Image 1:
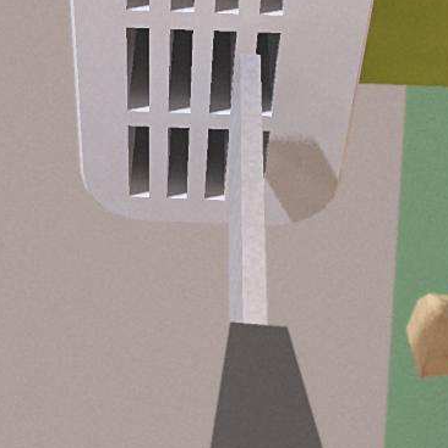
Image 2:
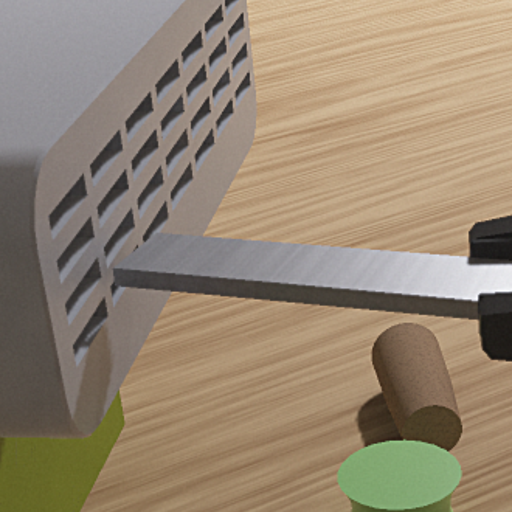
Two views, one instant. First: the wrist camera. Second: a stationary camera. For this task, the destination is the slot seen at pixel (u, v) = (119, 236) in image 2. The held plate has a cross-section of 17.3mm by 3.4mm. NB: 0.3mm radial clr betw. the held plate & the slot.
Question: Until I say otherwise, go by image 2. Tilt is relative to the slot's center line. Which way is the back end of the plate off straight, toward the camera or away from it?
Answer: Toward the camera, by 9°.
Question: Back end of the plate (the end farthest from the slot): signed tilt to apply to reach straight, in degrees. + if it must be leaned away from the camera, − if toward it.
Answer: 9°
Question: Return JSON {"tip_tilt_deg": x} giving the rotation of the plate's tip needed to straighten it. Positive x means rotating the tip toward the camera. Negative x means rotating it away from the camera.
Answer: {"tip_tilt_deg": 9}
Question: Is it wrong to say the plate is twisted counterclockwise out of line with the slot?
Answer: Yes
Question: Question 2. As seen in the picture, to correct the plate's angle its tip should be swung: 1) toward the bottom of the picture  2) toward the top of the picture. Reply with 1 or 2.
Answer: 1
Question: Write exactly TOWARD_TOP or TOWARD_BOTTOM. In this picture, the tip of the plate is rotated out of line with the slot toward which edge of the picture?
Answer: TOWARD_TOP
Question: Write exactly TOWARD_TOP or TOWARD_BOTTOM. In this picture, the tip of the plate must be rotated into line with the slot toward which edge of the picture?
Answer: TOWARD_BOTTOM
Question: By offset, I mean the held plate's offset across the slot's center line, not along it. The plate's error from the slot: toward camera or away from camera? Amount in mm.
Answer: Away from camera, 0.6 mm.
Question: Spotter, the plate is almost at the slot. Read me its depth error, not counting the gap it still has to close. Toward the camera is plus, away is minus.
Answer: -0.6 mm
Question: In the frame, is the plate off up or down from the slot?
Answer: down
